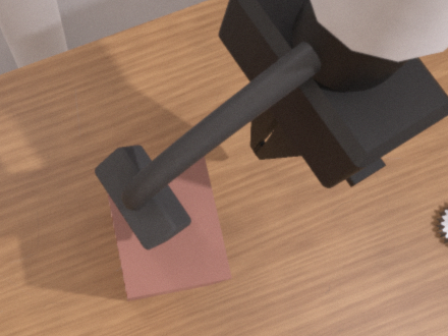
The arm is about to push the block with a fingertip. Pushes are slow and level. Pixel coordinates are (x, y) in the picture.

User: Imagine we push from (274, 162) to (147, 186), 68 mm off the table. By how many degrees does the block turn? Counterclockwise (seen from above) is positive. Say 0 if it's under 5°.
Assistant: 36
